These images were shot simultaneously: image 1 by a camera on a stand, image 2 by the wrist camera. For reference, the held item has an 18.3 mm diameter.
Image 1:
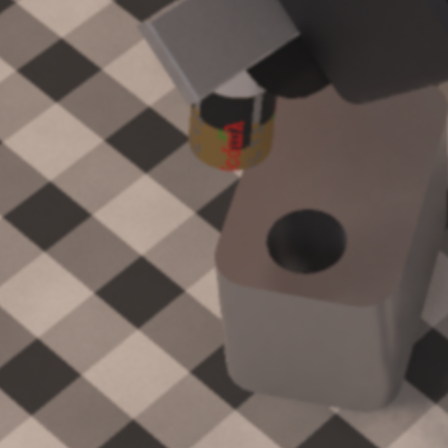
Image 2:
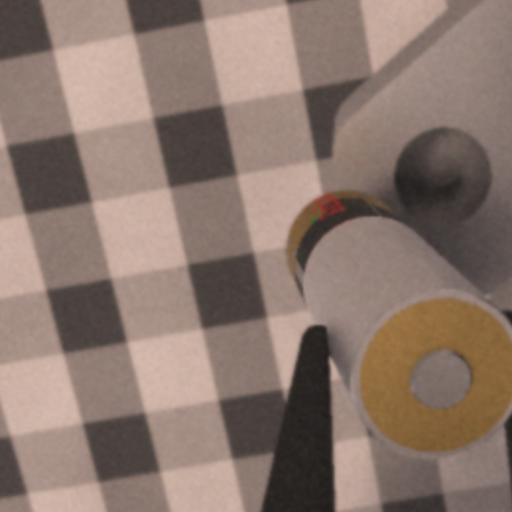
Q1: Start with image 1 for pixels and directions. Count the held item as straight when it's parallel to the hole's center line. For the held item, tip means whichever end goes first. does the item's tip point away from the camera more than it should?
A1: no
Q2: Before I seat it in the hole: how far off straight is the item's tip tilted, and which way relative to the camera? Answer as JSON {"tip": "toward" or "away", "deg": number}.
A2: {"tip": "toward", "deg": 5}
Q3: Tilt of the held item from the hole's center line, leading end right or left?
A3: left
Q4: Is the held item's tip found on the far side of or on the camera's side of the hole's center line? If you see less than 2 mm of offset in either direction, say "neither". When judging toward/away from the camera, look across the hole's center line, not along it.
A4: camera's side
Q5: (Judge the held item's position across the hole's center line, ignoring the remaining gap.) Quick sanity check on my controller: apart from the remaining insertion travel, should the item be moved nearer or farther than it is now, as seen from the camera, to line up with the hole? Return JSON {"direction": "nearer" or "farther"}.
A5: {"direction": "farther"}
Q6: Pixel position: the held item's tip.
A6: [230, 141]
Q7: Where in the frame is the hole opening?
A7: [306, 241]
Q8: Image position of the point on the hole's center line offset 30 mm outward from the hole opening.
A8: [302, 165]
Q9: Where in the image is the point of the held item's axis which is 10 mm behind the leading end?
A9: [233, 109]
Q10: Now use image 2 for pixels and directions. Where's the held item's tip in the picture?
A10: [344, 249]
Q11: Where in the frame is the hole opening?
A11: [442, 177]
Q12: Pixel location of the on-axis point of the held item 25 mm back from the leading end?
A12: [372, 286]
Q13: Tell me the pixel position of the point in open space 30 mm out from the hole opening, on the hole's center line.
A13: [456, 204]
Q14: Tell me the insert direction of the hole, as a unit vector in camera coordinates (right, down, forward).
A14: [0.01, -0.33, 0.94]
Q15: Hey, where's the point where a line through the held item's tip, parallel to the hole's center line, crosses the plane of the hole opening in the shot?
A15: [345, 188]
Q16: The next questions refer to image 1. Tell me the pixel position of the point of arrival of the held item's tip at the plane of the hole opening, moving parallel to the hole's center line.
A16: [244, 286]
